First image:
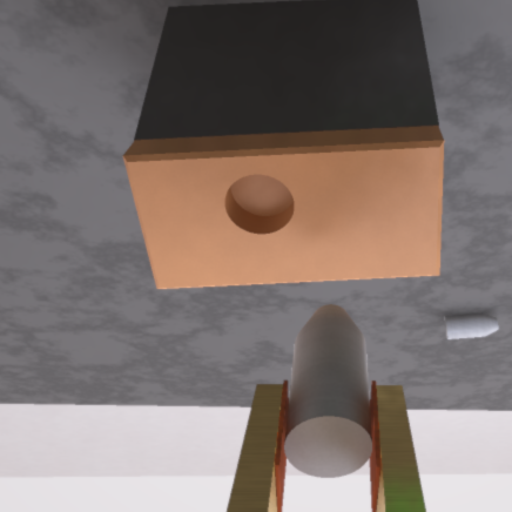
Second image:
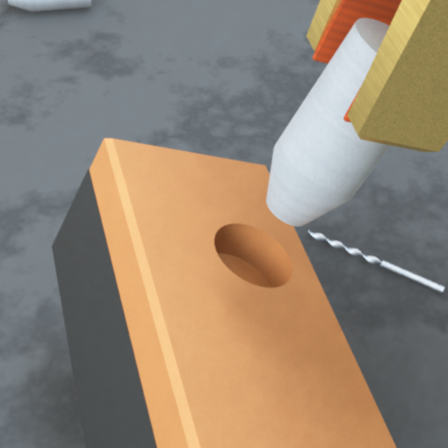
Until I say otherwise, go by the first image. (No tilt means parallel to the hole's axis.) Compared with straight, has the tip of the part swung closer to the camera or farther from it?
farther
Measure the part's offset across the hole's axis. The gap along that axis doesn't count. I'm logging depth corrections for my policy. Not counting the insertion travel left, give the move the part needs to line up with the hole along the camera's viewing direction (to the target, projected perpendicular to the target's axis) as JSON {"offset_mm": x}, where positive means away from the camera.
{"offset_mm": -13.3}
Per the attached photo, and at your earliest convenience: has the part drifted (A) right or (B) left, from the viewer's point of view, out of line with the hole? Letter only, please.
A
